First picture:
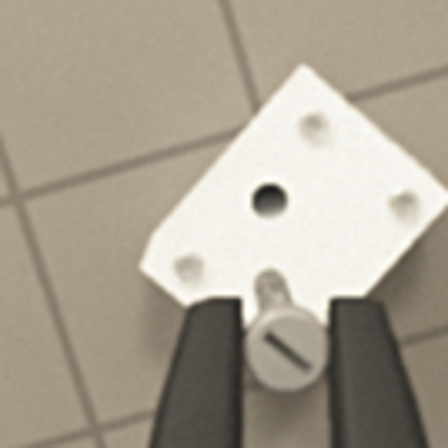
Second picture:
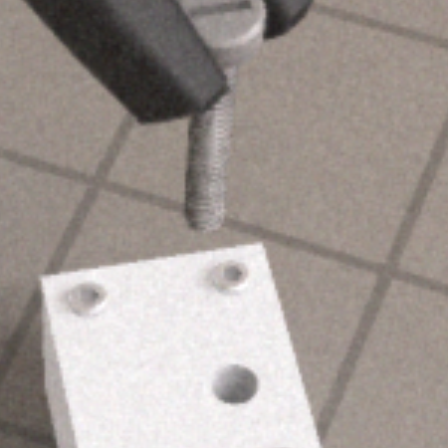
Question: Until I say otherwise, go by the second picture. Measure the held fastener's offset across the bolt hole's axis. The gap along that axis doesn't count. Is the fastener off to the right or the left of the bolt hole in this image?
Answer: The left
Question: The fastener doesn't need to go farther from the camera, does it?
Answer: No, it doesn't.
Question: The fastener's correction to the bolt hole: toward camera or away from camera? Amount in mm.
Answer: Toward camera, 3.9 mm.
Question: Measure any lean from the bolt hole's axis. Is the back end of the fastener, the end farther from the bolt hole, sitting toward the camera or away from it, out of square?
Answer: Toward the camera
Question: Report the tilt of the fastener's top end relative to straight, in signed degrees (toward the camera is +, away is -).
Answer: +3°
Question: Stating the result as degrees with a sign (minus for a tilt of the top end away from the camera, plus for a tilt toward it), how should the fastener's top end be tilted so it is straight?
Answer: -3°
